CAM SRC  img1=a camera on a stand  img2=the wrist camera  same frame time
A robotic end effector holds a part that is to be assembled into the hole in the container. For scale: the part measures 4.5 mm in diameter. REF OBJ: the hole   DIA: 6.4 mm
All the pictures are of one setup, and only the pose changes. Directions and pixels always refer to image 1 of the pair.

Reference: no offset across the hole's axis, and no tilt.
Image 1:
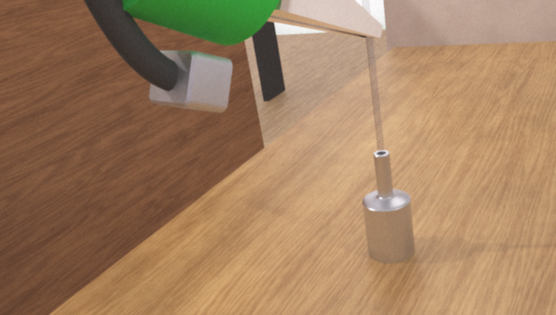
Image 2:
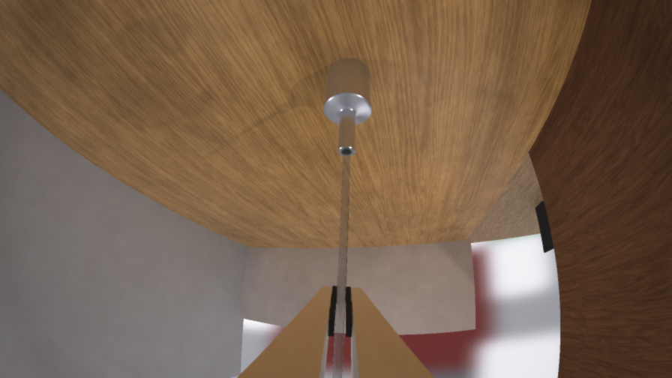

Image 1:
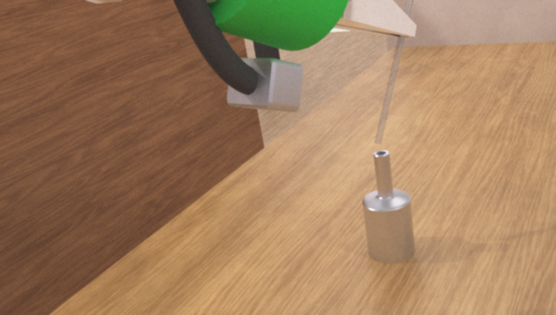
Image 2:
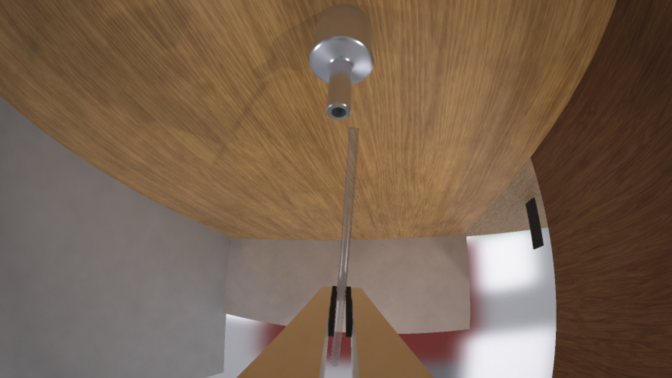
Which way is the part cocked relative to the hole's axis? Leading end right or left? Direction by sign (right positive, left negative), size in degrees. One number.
-18

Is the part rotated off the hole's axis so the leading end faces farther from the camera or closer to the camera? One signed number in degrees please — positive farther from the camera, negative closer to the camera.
-23

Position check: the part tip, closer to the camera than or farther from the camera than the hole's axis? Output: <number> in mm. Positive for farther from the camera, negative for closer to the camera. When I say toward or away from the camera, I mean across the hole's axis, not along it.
9.3
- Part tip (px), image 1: (377, 143)
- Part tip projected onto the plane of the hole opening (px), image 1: (378, 148)
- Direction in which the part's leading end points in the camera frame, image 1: [-0.21, 0.98, 0.04]

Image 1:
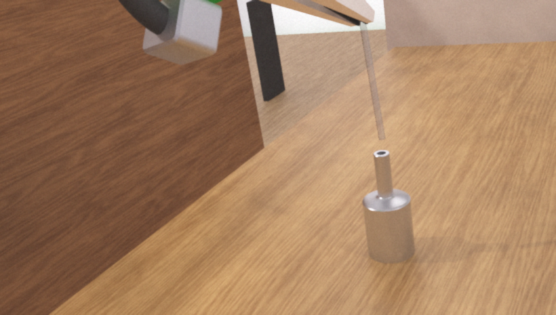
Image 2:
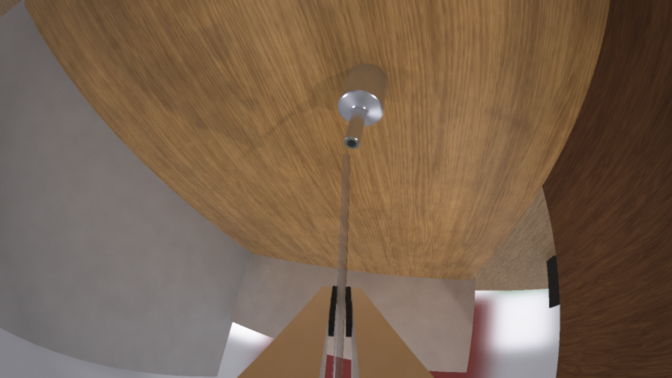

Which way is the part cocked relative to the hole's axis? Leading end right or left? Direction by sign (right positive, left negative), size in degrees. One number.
4

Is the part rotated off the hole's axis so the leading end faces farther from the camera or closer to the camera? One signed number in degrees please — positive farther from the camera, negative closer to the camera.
-12

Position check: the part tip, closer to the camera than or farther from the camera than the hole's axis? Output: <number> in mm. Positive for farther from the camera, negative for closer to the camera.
-0.1
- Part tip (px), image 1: (382, 139)
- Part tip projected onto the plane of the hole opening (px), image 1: (383, 152)
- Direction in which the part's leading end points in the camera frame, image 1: [0.19, 0.96, 0.18]

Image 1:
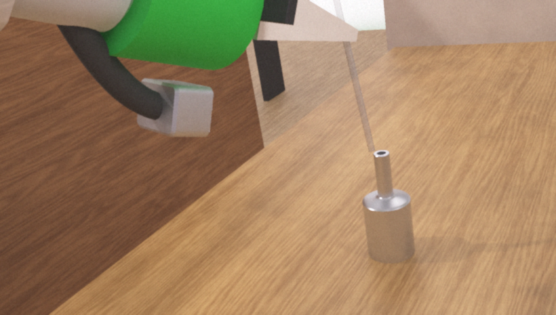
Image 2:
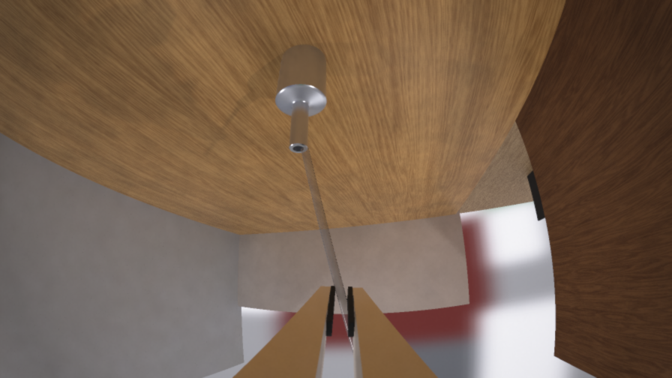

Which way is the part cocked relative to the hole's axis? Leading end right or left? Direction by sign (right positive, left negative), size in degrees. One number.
7

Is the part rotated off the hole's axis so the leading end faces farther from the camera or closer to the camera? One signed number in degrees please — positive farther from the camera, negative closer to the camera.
-12
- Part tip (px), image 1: (371, 150)
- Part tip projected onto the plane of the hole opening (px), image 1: (372, 154)
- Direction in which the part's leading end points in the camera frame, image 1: [0.25, 0.95, 0.18]

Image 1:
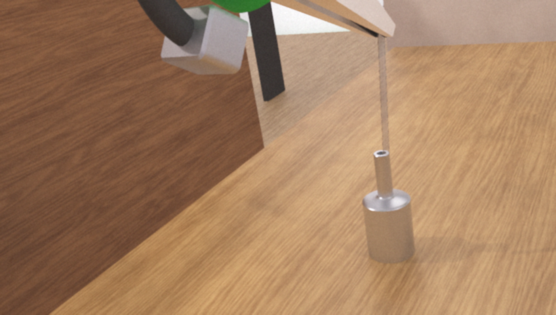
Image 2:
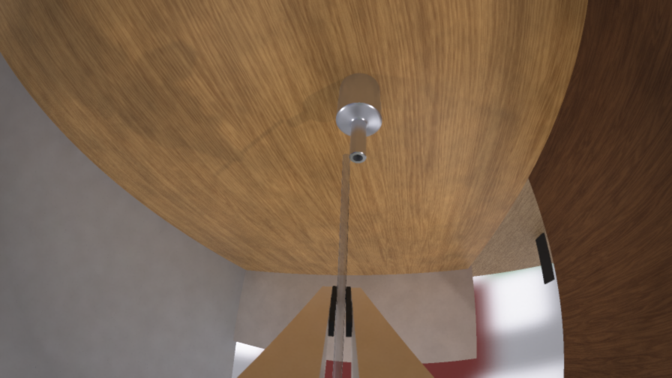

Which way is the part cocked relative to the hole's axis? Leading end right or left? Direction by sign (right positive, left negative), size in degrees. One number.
-3

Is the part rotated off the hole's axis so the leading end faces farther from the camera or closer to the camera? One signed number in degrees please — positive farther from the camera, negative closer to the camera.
-7

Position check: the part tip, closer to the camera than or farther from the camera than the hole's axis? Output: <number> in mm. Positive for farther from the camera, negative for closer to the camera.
-7.4
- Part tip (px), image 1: (386, 153)
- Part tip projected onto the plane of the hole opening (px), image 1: (386, 157)
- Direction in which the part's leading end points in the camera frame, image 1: [0.09, 0.96, 0.28]
